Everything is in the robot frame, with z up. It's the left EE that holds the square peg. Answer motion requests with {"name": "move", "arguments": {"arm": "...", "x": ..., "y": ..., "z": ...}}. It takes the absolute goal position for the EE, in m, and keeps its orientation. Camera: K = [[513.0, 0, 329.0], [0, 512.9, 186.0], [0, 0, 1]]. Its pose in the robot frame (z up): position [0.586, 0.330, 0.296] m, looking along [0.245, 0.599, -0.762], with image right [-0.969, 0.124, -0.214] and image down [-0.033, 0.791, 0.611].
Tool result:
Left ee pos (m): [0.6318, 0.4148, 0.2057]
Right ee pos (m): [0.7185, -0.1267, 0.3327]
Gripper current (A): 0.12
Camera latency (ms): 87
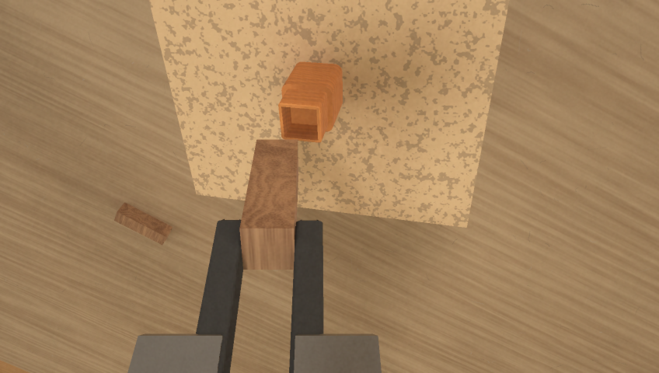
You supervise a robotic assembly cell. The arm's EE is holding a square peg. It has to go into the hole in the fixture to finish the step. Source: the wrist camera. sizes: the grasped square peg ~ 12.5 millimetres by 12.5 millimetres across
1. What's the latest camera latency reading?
87 ms
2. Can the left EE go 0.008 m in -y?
{"name": "move", "arguments": {"arm": "left", "x": 0.6318, "y": 0.4068, "z": 0.2057}}
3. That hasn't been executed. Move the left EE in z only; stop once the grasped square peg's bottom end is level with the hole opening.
{"name": "move", "arguments": {"arm": "left", "x": 0.6318, "y": 0.4148, "z": 0.1765}}
